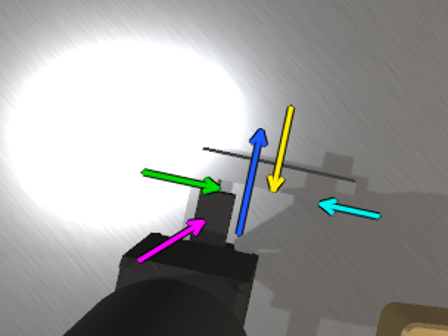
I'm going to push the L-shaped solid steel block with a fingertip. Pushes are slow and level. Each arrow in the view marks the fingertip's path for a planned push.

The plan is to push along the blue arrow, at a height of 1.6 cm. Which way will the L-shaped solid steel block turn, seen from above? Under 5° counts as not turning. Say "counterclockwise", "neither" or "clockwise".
neither

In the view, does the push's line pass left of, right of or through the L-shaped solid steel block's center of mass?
Through it

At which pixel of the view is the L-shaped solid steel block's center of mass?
(247, 192)

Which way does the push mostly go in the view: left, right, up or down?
up
